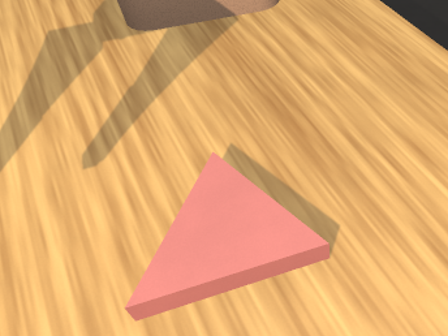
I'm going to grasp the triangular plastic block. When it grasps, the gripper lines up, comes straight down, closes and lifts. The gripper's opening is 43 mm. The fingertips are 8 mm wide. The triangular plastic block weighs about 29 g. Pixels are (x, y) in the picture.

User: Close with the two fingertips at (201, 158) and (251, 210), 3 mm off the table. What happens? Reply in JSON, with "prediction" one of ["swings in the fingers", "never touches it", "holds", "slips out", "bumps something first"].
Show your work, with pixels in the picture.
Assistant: Way in: a finger hits the triangular plastic block at (257, 195).
Answer: {"prediction": "bumps something first"}
